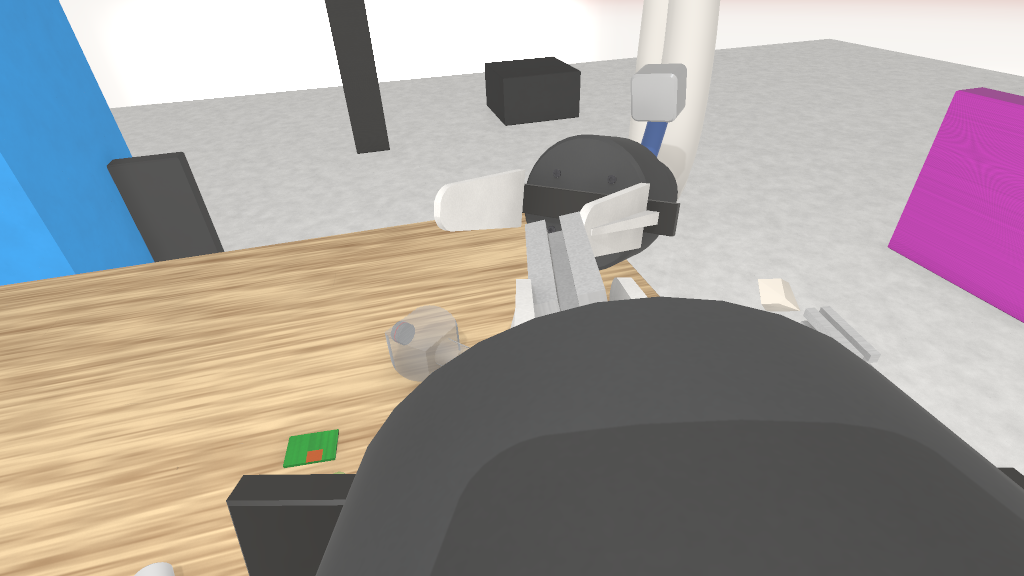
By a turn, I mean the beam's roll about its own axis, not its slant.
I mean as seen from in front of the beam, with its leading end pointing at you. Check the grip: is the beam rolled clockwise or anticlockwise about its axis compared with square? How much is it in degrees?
13° clockwise
